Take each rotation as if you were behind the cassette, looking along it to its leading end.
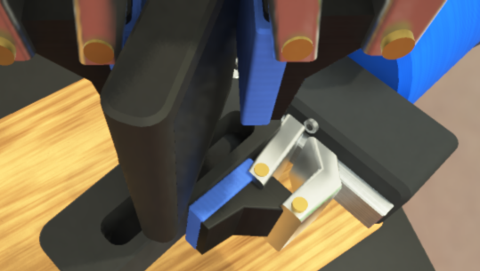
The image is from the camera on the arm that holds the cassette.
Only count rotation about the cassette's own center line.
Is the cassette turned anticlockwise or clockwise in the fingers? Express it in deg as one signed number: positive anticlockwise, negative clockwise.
-19.3

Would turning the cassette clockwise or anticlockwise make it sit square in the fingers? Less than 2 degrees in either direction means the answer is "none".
Anticlockwise
